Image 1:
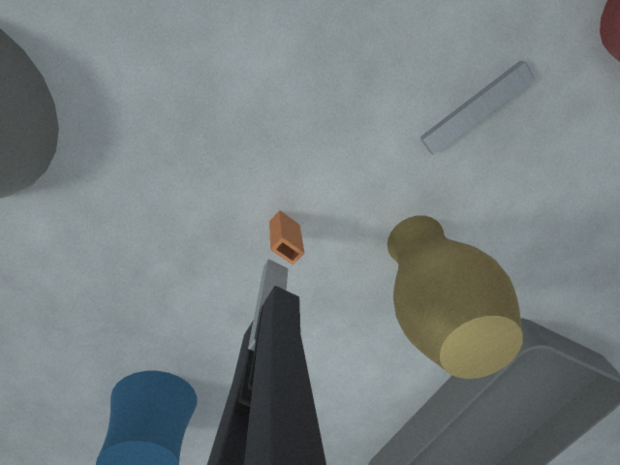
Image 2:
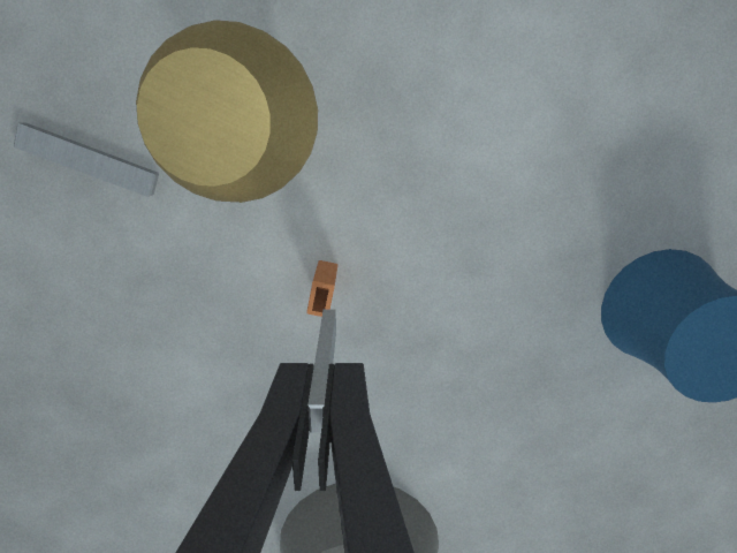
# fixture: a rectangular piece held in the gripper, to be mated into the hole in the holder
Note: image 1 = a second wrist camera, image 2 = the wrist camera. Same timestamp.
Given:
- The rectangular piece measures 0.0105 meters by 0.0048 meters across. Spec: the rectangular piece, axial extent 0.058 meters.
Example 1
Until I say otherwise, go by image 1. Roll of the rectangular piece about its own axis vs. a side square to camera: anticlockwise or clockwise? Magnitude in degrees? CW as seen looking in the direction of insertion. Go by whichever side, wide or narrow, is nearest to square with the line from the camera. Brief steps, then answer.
Across its tip, its midline runs from [267, 262] to [284, 270]
Square to the camera, that would run from [266, 265] to [285, 268]
So it's rolled about 21° clockwise
Answer: clockwise, 21 degrees
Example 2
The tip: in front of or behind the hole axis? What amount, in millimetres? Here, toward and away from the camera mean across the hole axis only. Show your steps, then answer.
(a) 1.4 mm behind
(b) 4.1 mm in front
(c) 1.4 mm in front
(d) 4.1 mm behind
Image 1: tip at [276, 266], hole at [287, 251]
Image 2: tip at [329, 319], hole at [320, 299]
Let g be the gap along the axis, d the offset away from image 1's camera, and s the offset to the right in image 1
s ≈ -6.1 mm
In image 1 it looks 6.4 mm out along the axis: 0.53 g + 0.85 d + 0.02 s = 6.4
In image 2 it looks 6.9 mm out along the axis: 0.38 g - 0.65 d - 0.66 s = 6.9
Solving: g = 10.0 mm, d = 1.4 mm
Answer: a
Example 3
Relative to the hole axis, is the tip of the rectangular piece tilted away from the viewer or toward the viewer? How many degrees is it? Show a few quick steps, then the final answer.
Tip at [276, 266]
10 mm back along its center line: [274, 278]
If it were straight, that would be at [276, 279]
The difference has a component of 1.2 px toward the viewer
At about 1.84 px/mm, that's 1.2 / 1.84 = 0.7 mm
Its back end leans asin(0.7 / 10) = 4° that way, so its tip points away from the viewer
Answer: away, 4 degrees
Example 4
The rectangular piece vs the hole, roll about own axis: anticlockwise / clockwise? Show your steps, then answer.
Across its tip, its midline runs from [267, 262] to [284, 270]
Matched to the hole, that would run from [268, 261] to [283, 272]
So it's rolled about 12° anticlockwise
Answer: anticlockwise
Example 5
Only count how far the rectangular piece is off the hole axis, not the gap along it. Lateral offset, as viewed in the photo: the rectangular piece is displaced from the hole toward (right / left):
Left
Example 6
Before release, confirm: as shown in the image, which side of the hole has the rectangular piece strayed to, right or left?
Left
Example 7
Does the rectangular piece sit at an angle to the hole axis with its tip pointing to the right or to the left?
right
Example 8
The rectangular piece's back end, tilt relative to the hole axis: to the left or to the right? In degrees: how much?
left, 6 degrees
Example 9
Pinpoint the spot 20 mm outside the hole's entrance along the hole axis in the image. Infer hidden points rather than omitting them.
[290, 275]
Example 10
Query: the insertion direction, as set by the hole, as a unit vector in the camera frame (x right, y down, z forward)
[-0.10, -0.49, 0.87]
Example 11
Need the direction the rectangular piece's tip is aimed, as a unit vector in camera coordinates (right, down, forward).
[0.00, -0.43, 0.90]
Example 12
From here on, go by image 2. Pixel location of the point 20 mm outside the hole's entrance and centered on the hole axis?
[316, 319]
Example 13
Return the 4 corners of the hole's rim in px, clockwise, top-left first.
[316, 286], [329, 289], [324, 313], [311, 310]
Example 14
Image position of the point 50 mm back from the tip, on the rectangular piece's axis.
[319, 402]
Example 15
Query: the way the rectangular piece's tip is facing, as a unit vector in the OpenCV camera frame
[0.00, -0.43, 0.90]
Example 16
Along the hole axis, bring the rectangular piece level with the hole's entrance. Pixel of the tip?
[331, 310]
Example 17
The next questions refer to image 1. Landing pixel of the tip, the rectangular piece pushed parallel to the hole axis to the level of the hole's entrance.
[275, 255]
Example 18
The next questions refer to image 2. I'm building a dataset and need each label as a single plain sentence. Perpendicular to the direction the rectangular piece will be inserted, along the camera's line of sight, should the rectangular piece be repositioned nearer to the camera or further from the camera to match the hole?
It should be repositioned nearer to the camera.
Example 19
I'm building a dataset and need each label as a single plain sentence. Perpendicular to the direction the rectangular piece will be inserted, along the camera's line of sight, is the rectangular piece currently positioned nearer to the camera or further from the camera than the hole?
It is positioned further from the camera.
